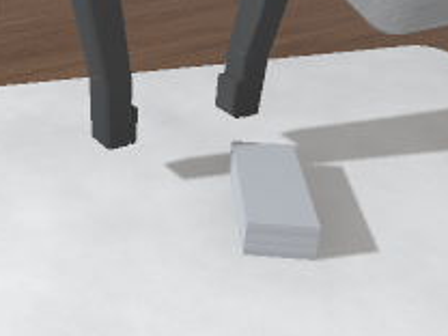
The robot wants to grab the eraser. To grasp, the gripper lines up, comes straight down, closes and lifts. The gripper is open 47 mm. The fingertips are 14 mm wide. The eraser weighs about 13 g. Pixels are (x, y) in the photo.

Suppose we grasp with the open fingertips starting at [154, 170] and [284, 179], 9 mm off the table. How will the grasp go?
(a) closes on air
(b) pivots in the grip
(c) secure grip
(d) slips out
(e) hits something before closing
e
